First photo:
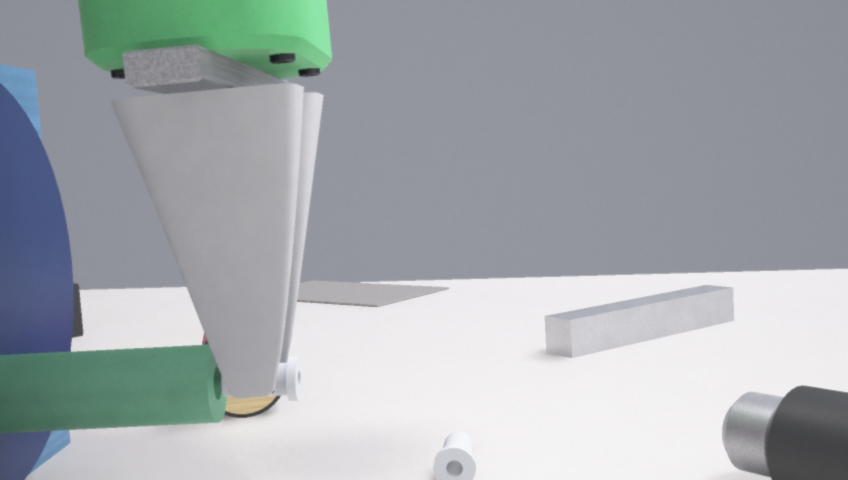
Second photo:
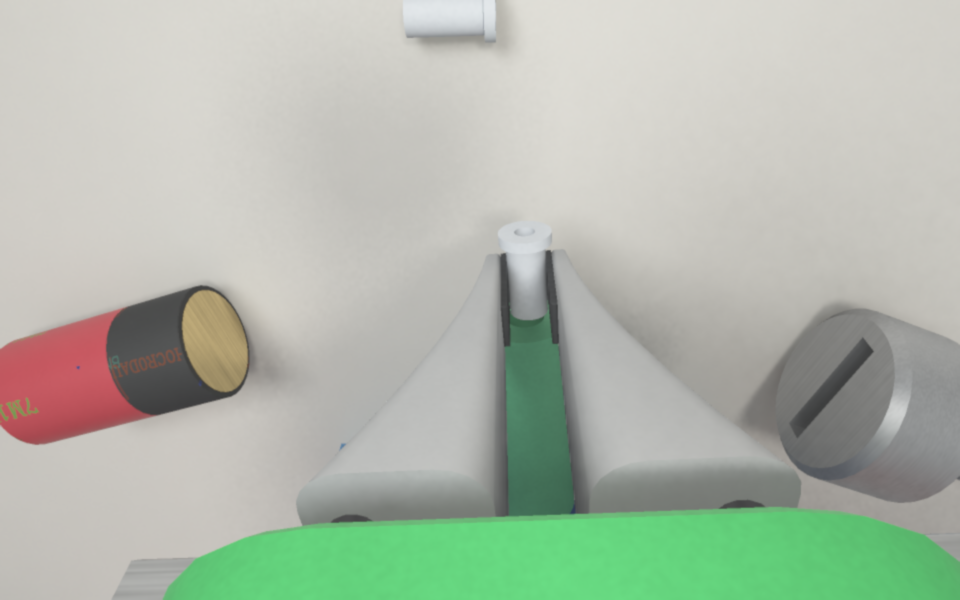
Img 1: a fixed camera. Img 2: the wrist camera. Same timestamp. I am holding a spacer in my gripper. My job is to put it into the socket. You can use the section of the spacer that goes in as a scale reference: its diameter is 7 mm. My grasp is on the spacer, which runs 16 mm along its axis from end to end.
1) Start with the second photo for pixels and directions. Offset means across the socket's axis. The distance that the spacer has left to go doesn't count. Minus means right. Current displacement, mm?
-0.8 mm

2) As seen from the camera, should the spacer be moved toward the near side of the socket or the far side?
far

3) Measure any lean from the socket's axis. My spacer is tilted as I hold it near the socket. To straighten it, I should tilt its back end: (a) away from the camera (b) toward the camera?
b
